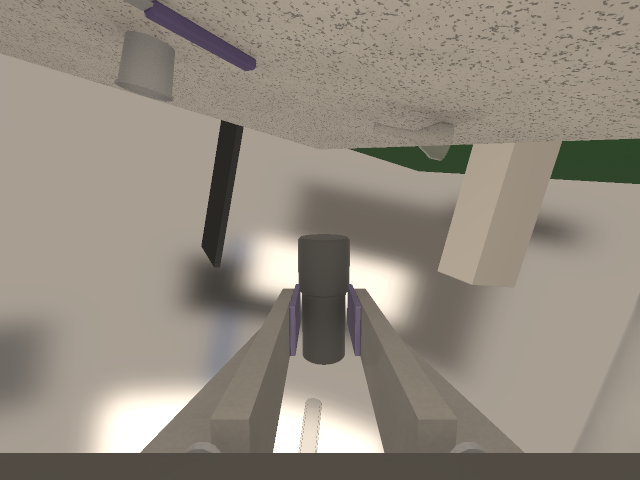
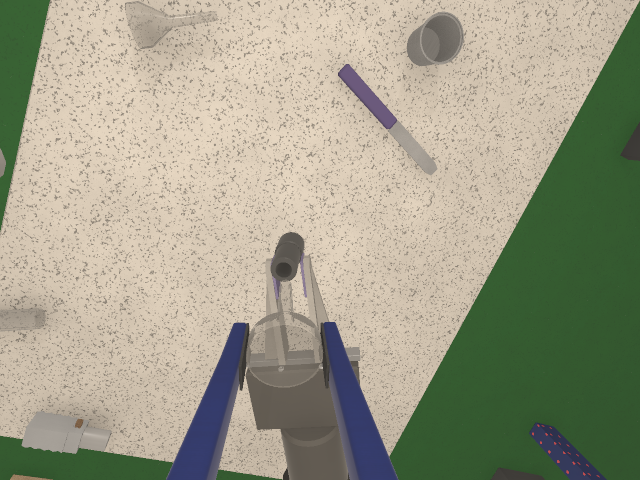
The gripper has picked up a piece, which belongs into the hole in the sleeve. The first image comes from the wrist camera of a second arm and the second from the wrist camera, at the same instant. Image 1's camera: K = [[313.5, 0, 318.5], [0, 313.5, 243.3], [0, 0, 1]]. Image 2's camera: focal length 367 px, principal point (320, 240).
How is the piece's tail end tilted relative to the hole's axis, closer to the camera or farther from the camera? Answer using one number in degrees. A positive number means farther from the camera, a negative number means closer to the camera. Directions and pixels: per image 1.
-1
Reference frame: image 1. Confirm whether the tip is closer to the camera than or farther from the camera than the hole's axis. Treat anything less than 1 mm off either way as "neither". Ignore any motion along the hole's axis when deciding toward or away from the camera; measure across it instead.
neither
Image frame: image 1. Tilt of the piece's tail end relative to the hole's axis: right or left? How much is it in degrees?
7° left
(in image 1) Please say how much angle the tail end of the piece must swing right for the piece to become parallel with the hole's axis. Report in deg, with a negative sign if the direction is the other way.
7
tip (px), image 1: (313, 403)
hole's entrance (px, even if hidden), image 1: (323, 354)
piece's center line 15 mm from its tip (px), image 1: (310, 433)
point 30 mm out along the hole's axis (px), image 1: (323, 415)
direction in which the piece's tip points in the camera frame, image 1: [0.11, -0.99, -0.12]
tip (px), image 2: (285, 284)
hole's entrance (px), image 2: (283, 270)
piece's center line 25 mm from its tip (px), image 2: (285, 304)
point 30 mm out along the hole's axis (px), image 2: (277, 289)
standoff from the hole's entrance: 23.8 mm
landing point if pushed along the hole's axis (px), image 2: (289, 269)
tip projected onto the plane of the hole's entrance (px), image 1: (313, 354)
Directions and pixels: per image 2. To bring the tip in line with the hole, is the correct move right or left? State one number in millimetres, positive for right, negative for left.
-4.1
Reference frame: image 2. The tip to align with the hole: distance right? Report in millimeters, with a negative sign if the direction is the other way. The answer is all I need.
-4.1
